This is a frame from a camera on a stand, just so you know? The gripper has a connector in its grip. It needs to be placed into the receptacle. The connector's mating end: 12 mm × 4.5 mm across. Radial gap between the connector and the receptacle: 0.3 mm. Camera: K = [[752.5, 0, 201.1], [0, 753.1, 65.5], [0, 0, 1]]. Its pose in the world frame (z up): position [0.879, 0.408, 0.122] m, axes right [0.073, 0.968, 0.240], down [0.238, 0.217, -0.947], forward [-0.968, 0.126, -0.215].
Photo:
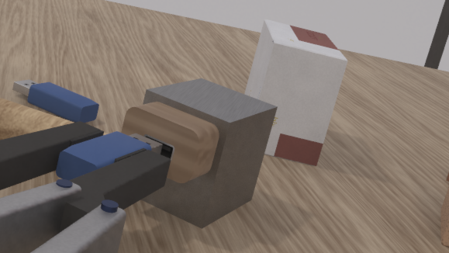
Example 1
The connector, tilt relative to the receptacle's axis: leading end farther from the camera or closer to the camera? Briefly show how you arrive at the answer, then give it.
Leading end at [147, 144]
30 mm back along its center line: [103, 160]
If it were straight, that would be at [99, 159]
The difference has a component of 2.4 px closer to the camera
At about 2.42 px/mm, that's 2.4 / 2.42 = 1.0 mm
Its back end leans asin(1.0 / 30) = 2° that way, so its leading end points farther from the camera
So: Farther
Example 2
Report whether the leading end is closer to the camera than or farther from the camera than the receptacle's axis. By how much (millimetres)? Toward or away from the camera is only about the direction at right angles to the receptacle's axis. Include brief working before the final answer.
Leading end at [147, 144], receptacle at [157, 147]
Gap along the axis ≈ 1.5 mm
Pushed straight in, it lands at [150, 143]
Its miss has a component of 5.9 px farther from the camera
Scale that way ≈ 2.27 px/mm
Offset = 5.9 / 2.27 = 2.6 mm
So: Farther, 2.6 mm
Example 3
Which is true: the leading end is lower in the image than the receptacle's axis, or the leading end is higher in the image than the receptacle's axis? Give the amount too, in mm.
Higher, 2.5 mm
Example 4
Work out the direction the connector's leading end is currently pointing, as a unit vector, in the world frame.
[-0.86, 0.51, 0.00]
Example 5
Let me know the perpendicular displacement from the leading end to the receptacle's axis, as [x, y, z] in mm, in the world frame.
[2.0, 3.0, -0.4]
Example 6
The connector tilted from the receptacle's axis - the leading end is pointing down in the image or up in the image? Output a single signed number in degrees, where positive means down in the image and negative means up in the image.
-1
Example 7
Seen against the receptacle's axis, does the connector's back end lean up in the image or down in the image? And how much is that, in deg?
Down, 1°
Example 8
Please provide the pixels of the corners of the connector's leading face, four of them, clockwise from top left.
[135, 132], [163, 144], [160, 155], [132, 143]
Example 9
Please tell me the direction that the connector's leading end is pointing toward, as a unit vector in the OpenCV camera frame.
[0.43, -0.09, 0.90]
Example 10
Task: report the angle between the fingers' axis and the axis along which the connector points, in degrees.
0°
